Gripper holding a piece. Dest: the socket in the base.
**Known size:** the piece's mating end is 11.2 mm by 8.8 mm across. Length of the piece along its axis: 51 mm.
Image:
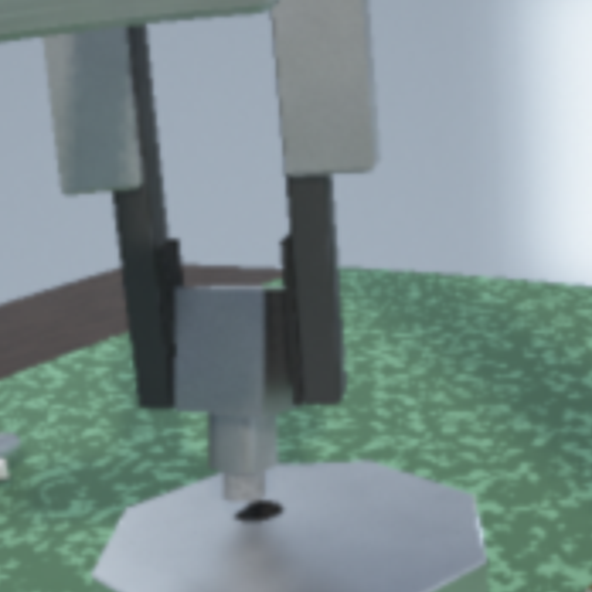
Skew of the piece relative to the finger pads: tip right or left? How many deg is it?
left, 4 deg
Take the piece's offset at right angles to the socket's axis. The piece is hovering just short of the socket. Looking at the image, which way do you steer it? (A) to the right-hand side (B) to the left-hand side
A
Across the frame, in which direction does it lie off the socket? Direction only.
left
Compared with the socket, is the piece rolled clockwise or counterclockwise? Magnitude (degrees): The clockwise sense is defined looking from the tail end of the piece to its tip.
Can't tell exactly from this view: somewhere between 6 deg clockwise and 30 deg counterclockwise. I'd look again from closer, or from another side.
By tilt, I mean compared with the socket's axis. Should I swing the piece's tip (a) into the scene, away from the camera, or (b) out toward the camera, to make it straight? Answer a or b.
a
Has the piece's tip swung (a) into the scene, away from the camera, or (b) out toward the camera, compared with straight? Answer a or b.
b
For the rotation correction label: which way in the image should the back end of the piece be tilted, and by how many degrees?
Left, 6°
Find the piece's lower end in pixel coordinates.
(242, 497)
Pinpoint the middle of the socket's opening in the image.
(257, 510)
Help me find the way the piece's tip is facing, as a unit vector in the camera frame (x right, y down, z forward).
[-0.01, 0.97, 0.23]
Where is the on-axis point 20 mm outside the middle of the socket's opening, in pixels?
(249, 435)
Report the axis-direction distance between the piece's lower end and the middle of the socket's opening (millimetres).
5.3 mm
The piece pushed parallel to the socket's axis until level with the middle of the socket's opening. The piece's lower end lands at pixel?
(244, 516)
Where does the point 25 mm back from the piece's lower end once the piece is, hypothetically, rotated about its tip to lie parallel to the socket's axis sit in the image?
(232, 400)
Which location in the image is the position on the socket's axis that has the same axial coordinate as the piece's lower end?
(255, 491)
